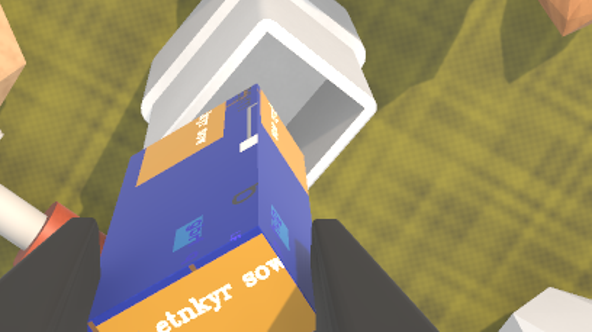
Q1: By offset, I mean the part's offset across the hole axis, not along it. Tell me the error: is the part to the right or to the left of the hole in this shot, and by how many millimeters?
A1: To the left, 6.3 millimeters

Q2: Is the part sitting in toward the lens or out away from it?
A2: out

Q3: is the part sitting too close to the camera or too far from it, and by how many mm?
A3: too far from the camera, 1.3 mm

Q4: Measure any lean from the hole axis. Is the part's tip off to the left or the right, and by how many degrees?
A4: The right, 1.5°

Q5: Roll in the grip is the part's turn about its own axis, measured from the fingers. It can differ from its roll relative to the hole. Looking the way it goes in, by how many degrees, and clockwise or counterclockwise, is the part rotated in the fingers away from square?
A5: It's rotated 31.6° counterclockwise away from square.

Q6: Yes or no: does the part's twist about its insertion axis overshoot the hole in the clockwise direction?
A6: Yes

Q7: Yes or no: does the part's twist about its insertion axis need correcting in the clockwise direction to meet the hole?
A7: No
